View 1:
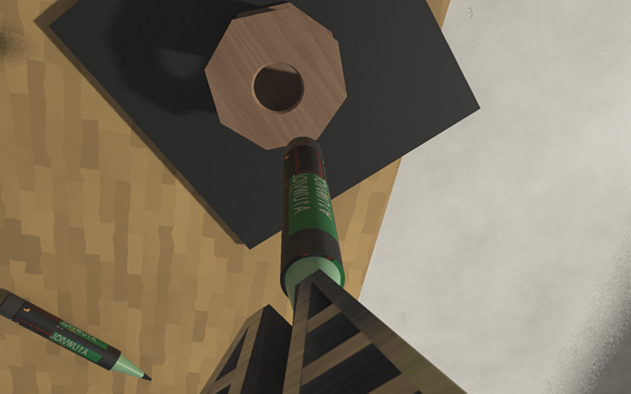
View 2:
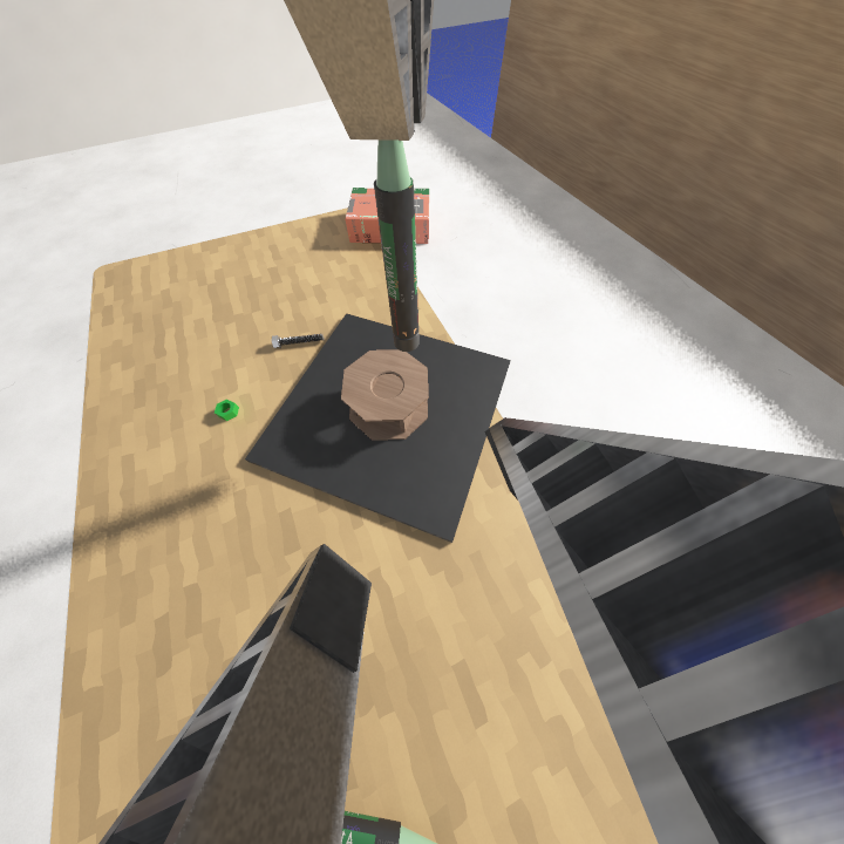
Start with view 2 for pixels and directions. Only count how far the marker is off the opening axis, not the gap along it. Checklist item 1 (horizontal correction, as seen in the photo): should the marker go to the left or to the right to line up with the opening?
Left
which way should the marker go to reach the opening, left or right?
left
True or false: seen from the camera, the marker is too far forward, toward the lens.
True
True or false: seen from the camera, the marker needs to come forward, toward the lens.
False
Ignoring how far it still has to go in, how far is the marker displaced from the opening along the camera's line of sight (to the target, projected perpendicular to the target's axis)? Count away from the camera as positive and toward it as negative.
-7 mm
